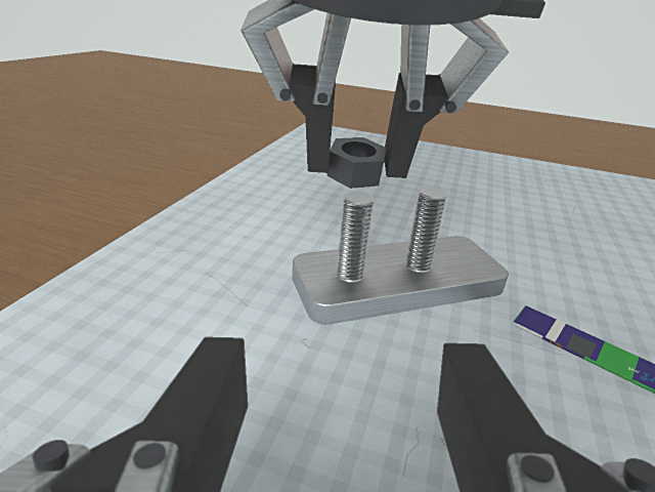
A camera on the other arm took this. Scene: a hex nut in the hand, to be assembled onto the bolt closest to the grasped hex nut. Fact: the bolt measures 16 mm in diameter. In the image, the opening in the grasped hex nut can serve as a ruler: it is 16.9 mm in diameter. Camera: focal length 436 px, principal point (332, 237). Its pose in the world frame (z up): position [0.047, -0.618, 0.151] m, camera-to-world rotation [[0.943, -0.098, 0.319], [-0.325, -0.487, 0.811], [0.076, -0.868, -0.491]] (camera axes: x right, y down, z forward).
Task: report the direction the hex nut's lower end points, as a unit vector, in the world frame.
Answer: [0.02, 0.13, -0.99]
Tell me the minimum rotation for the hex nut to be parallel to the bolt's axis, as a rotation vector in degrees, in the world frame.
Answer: [-8, 1, 0]
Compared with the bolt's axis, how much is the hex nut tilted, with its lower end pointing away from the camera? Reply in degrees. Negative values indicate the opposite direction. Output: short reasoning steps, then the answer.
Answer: Lower end at (355, 174)
10 mm back along its center line: (357, 156)
If it were straight, that would be at (357, 154)
The difference has a component of 0.9 px toward the camera
At about 0.67 px/mm, that's 0.9 / 0.67 = 1.3 mm
Its upper end leans asin(1.3 / 10) = 7° that way, so its lower end points away from the camera
Final answer: 7
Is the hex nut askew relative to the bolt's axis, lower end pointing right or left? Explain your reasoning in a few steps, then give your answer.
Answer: Lower end at (355, 174)
10 mm back along its center line: (357, 156)
If it were straight, that would be at (357, 154)
The difference has a component of 0.8 px right
At about 2.07 px/mm, that's 0.8 / 2.07 = 0.4 mm
Its upper end leans asin(0.4 / 10) = 2° that way, so its lower end points left
Final answer: Left
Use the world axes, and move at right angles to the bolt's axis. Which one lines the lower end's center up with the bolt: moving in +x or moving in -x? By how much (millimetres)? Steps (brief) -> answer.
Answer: Move right ≈ 3.2 mm, along [0.91, -0.41, 0.00]
Move away from the camera ≈ -0.8 mm, along [0.41, 0.91, 0.00]
x: 3.2 × 0.91 + -0.8 × 0.41 = 2.6 mm
Final answer: +x, 2.6 mm
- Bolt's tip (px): (359, 197)
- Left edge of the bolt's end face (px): (344, 195)
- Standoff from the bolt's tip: 11.7 mm
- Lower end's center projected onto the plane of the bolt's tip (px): (352, 196)
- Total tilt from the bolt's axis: 8°
